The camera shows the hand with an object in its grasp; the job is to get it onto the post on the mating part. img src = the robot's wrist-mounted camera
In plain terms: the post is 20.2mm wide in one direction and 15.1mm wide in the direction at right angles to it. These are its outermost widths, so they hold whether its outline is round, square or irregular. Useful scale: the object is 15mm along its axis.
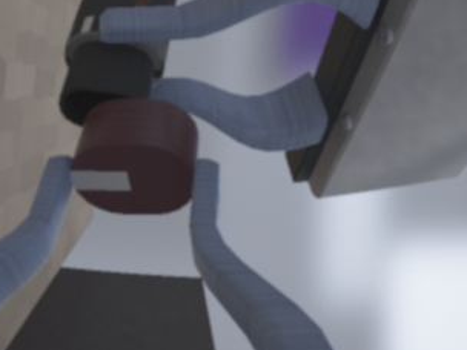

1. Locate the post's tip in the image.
(101, 111)
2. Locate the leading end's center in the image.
(141, 135)
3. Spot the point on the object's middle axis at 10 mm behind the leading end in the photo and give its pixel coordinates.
(135, 165)
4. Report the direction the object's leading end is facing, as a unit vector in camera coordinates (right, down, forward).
[0.03, -0.57, 0.82]
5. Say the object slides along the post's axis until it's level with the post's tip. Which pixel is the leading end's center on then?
(142, 127)
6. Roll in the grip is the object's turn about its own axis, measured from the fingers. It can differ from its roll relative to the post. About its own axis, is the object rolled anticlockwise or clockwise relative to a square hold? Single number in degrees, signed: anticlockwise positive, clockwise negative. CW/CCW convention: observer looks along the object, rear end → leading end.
1.6
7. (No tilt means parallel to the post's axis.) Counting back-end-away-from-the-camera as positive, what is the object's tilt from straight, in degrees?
-11.2 degrees
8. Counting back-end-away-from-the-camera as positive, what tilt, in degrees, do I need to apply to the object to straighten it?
11.2 degrees
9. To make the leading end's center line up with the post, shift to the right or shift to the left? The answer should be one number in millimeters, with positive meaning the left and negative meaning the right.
10.0
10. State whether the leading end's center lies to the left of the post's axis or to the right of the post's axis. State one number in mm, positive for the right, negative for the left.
10.0
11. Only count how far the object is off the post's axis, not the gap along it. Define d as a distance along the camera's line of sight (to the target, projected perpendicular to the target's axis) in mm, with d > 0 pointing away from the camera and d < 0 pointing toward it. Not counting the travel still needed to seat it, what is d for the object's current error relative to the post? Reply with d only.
2.6
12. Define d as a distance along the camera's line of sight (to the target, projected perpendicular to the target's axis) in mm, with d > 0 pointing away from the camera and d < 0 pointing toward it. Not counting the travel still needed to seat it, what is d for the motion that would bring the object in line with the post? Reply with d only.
-2.6
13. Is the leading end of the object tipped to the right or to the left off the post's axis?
right
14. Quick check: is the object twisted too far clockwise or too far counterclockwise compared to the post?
counterclockwise
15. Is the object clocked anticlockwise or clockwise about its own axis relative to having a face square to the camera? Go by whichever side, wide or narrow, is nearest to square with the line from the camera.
anticlockwise
